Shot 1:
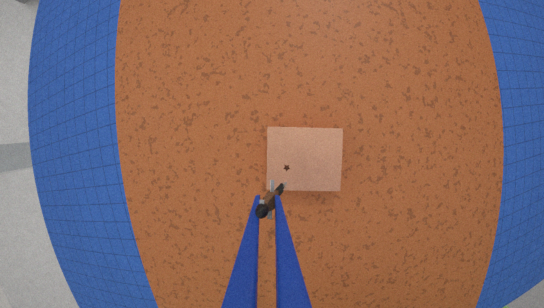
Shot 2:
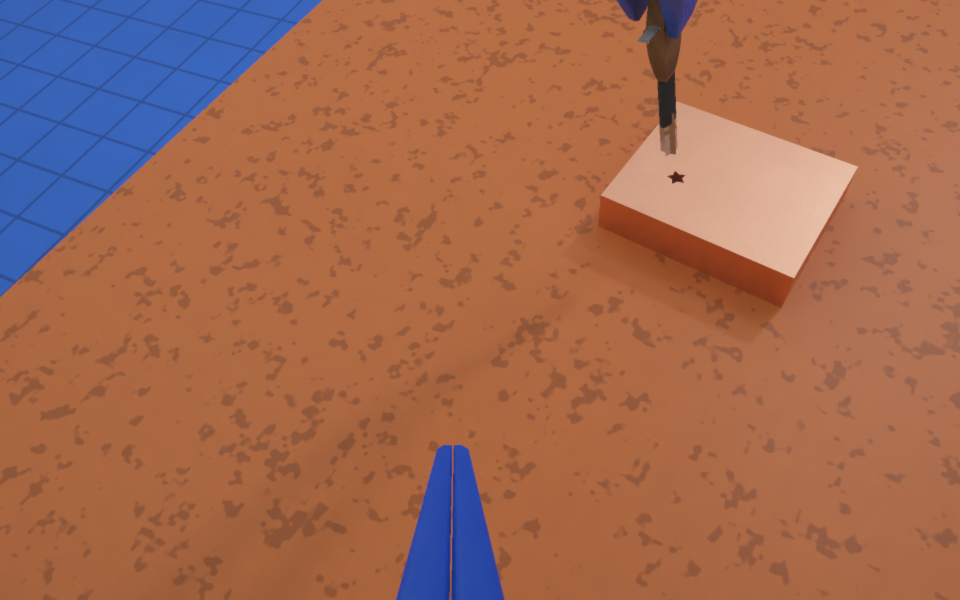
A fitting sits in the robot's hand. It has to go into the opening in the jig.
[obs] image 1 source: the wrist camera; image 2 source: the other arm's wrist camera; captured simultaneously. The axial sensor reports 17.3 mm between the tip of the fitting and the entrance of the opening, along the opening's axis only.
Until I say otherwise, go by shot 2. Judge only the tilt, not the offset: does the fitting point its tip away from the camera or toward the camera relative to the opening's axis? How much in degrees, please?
toward, 1°

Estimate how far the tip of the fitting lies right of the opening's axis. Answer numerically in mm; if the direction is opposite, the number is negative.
-3.3

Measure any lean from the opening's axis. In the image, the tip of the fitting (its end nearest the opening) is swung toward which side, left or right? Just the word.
right

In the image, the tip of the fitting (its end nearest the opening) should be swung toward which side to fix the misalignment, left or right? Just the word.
left

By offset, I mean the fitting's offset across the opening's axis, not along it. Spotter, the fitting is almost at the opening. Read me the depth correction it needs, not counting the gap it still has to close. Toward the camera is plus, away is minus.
-8.3 mm

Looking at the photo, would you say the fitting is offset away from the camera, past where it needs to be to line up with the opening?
No
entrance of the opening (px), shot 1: (286, 167)
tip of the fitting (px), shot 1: (285, 184)
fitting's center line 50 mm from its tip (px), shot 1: (264, 208)
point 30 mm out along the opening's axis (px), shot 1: (285, 174)
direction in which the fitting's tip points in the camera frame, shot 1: [0.25, -0.11, 0.96]
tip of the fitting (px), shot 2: (669, 151)
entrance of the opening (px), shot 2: (676, 177)
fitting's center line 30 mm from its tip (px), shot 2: (665, 54)
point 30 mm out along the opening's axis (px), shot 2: (693, 95)
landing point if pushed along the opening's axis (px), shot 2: (661, 196)
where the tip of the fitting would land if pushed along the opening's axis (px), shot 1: (285, 179)
